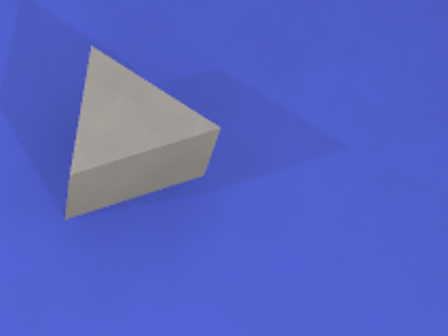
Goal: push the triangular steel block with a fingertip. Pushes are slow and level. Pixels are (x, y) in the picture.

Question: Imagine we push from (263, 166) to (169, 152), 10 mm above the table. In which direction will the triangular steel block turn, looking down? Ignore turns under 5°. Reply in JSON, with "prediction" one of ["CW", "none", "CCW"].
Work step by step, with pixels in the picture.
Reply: In the picture, it goes mostly left.
The center of mass is at (122, 139). Projected to the push's height, it's at (121, 145).
The push's line passes through the center of mass.
Pushing left, through the center of mass, slides it with almost no turn.
Answer: {"prediction": "none"}
